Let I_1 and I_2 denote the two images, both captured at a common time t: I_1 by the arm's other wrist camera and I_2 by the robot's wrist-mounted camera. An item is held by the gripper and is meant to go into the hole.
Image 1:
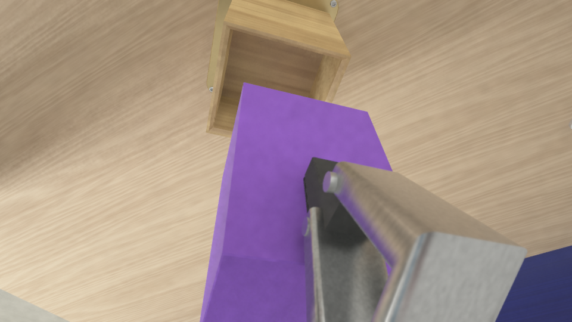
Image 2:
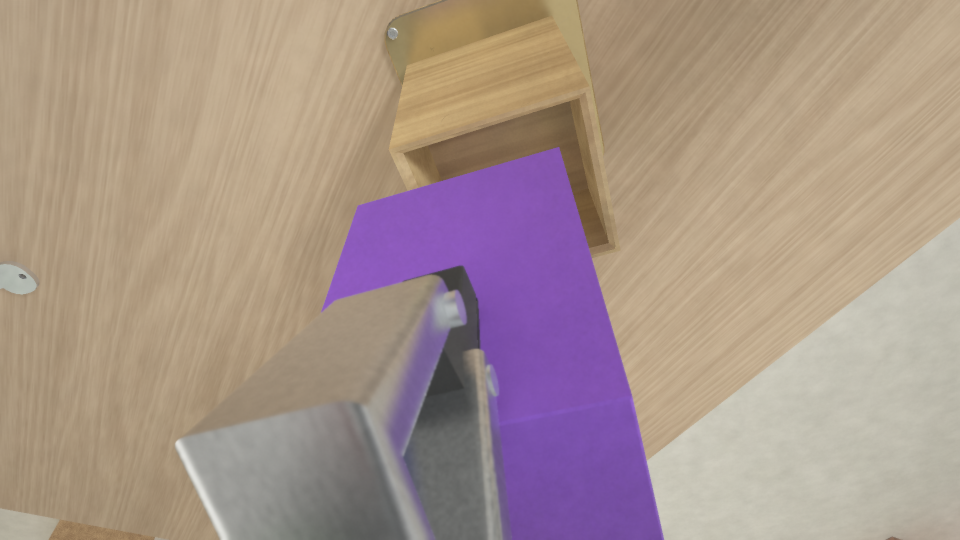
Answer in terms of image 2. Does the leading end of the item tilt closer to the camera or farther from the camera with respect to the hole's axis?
Farther

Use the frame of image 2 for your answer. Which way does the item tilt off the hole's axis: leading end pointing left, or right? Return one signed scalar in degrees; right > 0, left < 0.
1

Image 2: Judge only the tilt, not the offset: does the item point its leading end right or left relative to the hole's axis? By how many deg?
1° right

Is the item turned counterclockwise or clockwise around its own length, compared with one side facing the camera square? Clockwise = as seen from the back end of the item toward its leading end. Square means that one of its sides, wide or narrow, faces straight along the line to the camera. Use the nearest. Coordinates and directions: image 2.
Counterclockwise

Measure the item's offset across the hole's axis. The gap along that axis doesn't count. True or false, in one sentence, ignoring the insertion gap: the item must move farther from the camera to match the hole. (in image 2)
True, it must move farther from the camera.
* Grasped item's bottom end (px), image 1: [289, 146]
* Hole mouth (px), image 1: [273, 97]
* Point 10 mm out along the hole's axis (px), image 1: [273, 106]
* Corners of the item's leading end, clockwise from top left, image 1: [243, 81], [367, 111], [323, 194], [222, 176]
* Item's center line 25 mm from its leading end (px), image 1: [292, 182]
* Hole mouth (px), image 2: [513, 203]
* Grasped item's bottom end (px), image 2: [485, 258]
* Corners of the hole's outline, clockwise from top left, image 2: [402, 155], [580, 100], [610, 246], [460, 285]
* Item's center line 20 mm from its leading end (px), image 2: [487, 301]
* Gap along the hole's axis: 3.51 cm
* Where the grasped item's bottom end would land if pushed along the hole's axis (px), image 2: [481, 197]
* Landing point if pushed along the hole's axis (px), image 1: [286, 110]
